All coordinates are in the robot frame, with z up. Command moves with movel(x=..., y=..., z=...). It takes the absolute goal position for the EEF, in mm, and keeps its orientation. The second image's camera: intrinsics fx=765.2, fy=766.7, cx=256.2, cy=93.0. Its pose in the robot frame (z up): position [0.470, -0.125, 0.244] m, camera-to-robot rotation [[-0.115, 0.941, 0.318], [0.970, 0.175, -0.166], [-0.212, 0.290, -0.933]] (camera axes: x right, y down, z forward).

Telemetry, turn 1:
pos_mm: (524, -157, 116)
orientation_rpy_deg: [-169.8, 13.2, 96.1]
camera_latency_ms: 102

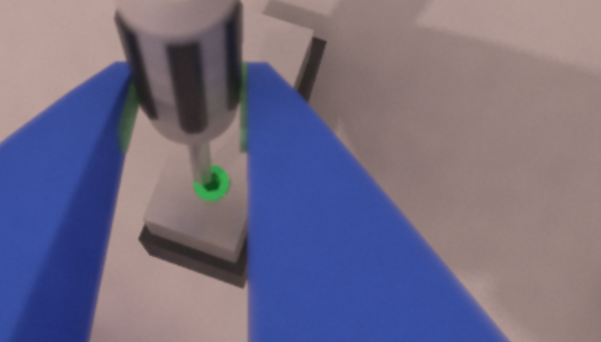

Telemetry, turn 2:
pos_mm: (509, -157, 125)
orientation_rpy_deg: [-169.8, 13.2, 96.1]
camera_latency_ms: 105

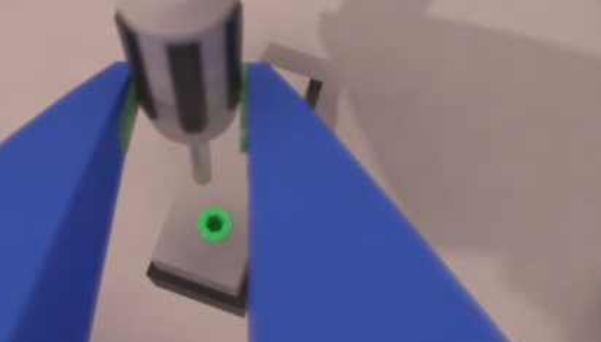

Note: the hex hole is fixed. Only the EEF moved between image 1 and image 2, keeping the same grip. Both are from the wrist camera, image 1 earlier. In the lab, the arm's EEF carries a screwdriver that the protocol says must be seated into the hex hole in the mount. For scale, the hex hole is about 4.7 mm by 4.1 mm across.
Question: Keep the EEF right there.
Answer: movel(x=509, y=-157, z=125)
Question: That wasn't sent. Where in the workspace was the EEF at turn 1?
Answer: (524, -157, 116)
